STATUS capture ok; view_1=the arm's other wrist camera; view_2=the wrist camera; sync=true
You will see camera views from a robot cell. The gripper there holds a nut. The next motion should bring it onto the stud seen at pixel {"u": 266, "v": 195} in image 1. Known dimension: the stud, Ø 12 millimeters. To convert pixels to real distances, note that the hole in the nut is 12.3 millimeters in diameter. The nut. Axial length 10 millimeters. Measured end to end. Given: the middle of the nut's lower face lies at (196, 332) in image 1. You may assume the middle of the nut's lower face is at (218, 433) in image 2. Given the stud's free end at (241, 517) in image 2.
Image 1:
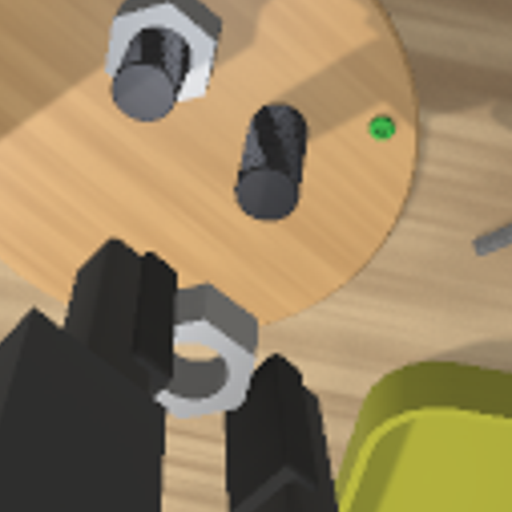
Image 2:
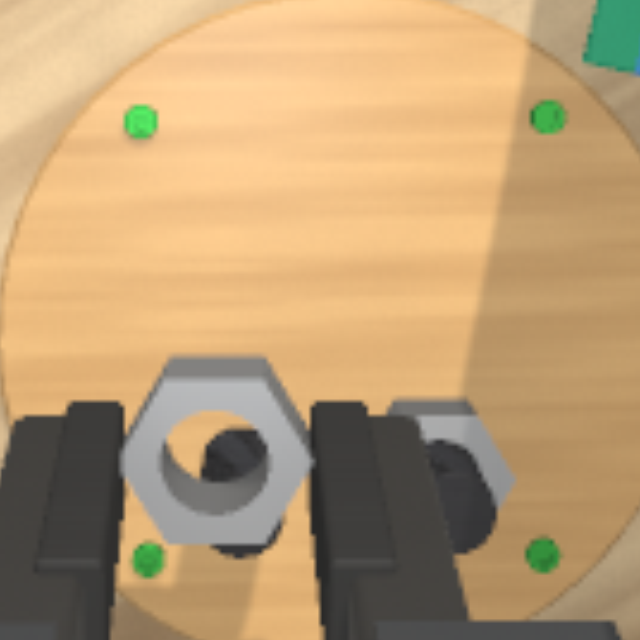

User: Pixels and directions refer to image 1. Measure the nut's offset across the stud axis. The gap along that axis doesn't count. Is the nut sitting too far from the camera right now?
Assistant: Yes
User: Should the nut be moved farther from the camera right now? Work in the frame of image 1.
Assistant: No
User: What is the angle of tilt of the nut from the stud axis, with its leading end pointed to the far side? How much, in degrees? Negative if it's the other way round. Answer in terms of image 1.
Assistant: +1.7
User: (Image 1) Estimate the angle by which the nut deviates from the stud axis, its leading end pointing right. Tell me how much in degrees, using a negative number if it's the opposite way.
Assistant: -3.4
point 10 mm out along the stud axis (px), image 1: (260, 227)
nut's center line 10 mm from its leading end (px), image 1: (191, 370)
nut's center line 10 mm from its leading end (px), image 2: (214, 462)
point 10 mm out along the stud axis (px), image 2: (242, 543)
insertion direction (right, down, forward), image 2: [-0.01, -0.11, 0.99]
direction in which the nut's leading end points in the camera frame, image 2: [0.03, -0.16, 0.99]
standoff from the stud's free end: 21 mm
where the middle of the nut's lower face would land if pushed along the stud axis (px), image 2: (219, 390)
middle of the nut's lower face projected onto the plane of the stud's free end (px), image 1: (214, 260)
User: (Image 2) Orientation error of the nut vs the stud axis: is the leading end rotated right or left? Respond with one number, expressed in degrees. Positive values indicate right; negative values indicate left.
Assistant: +2.0
